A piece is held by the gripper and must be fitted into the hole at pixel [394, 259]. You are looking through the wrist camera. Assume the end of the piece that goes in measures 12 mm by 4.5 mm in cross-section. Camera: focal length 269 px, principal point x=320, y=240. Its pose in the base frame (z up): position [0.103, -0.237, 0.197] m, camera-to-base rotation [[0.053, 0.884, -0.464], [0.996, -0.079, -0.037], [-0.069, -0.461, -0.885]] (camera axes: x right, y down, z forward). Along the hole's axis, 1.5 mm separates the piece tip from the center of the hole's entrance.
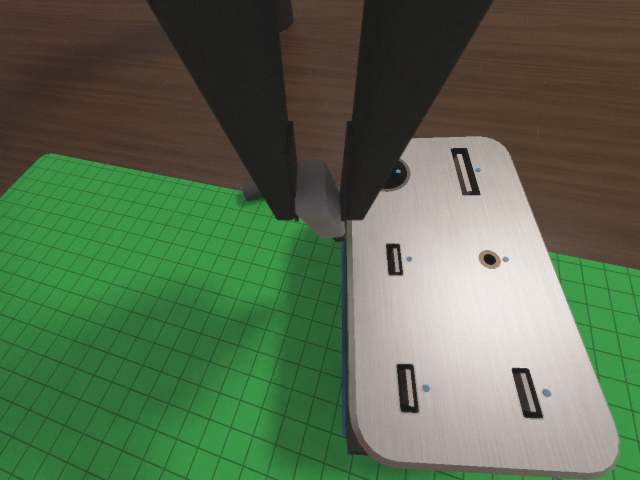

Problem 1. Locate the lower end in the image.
x=340, y=227
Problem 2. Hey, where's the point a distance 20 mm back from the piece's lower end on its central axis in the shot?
x=324, y=206
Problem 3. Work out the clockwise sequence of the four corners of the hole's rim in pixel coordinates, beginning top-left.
x=385, y=243, x=399, y=243, x=403, y=275, x=388, y=275
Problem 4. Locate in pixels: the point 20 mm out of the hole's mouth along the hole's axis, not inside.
x=405, y=232
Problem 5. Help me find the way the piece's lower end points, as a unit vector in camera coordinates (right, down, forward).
[0.32, 0.30, 0.90]
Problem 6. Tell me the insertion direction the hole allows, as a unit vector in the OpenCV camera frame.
[0.07, 0.46, 0.88]
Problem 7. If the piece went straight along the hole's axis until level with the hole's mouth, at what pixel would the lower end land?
x=340, y=229
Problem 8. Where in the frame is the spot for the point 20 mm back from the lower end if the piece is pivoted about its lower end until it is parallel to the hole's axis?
x=340, y=196
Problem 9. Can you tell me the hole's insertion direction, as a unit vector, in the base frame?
[0.00, 0.00, -1.00]
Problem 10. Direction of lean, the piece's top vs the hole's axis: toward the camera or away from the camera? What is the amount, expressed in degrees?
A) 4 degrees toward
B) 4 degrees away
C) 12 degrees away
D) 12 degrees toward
D
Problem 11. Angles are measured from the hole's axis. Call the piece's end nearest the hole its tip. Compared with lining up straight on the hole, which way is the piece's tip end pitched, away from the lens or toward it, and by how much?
Away from the lens, 12°
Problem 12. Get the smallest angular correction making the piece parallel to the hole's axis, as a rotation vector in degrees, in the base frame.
[-15, -8, 0]
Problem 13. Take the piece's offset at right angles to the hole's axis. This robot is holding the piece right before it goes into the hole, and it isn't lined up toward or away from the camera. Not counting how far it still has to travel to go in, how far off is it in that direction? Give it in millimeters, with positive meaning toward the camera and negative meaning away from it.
-8.5 mm
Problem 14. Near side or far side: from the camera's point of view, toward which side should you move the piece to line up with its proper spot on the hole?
Near side
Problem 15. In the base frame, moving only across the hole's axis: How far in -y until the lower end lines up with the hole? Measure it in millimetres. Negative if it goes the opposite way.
-18.6
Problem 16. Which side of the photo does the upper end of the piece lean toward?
The left.
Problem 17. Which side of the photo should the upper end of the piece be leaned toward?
The right.
